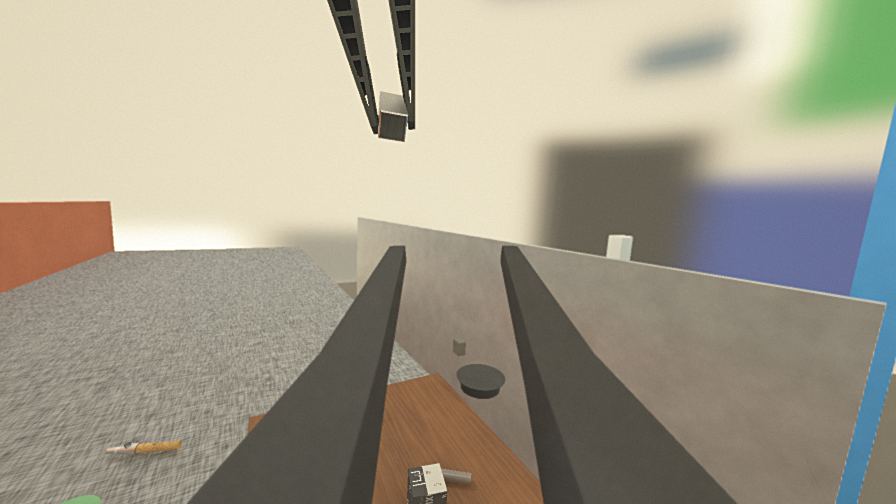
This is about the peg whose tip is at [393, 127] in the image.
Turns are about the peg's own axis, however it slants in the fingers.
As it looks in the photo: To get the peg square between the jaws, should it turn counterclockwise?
yes
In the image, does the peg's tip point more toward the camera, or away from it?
toward
